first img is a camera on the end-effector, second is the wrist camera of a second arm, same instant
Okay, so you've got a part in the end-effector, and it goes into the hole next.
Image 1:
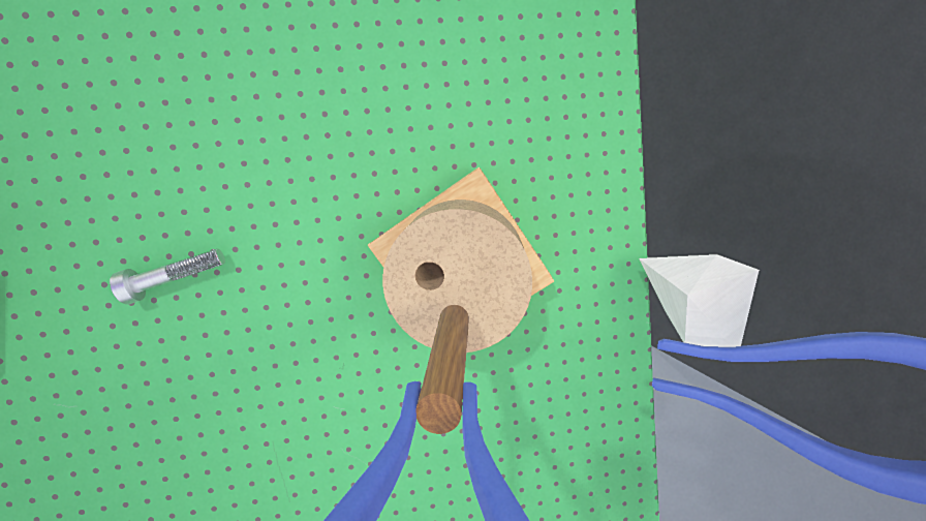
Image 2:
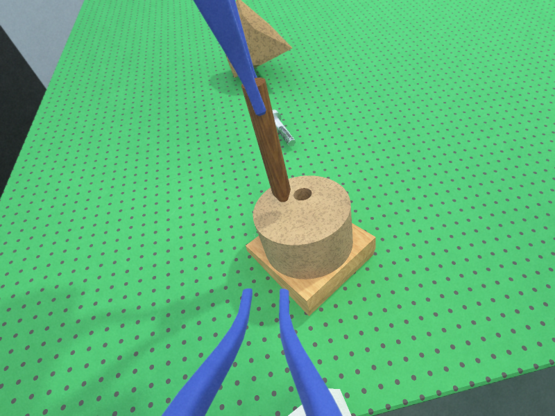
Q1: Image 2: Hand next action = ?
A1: Shift the part 15.3 mm right and 13.4 mm away from the camera. Then guide it straight in.
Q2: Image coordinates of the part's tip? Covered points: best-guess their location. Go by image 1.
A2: (455, 312)
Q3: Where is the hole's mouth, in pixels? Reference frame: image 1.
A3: (429, 276)
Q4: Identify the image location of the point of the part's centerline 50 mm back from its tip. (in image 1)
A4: (447, 357)
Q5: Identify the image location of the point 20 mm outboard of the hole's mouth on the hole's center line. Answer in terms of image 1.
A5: (424, 287)
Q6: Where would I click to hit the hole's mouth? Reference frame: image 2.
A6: (302, 194)
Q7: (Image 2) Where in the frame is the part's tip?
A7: (283, 198)
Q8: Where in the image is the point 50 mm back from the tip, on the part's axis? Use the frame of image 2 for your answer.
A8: (268, 141)
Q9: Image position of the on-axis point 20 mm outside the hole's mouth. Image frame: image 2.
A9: (298, 174)
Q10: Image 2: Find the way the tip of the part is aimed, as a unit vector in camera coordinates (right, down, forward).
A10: [0.20, 0.71, 0.67]
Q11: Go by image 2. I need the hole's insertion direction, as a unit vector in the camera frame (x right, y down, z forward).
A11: [0.20, 0.71, 0.67]
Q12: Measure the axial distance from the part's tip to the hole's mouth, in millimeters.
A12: 11.4 mm
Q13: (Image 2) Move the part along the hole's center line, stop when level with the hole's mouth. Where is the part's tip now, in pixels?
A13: (286, 209)
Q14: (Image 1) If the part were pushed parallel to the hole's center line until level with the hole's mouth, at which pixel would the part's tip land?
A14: (456, 304)
